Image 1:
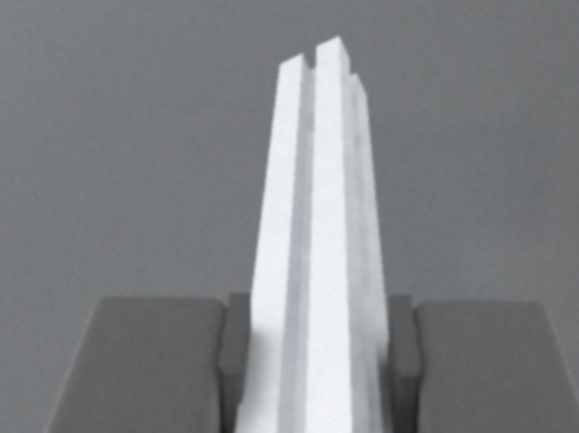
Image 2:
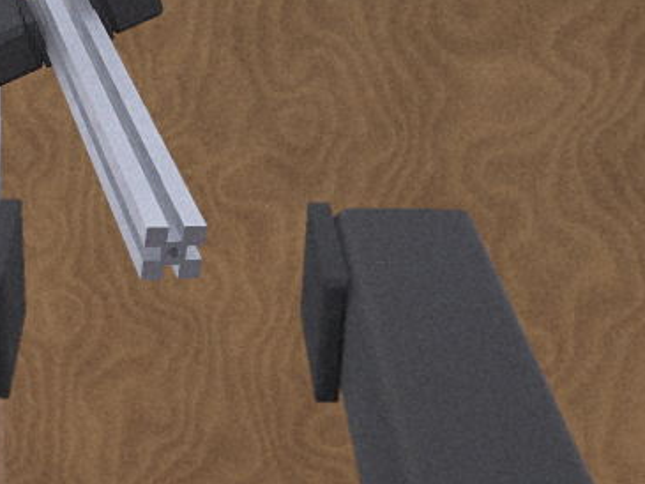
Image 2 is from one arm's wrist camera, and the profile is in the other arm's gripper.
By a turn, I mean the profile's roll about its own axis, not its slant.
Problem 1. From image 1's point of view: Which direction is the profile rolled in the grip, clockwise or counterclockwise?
counterclockwise
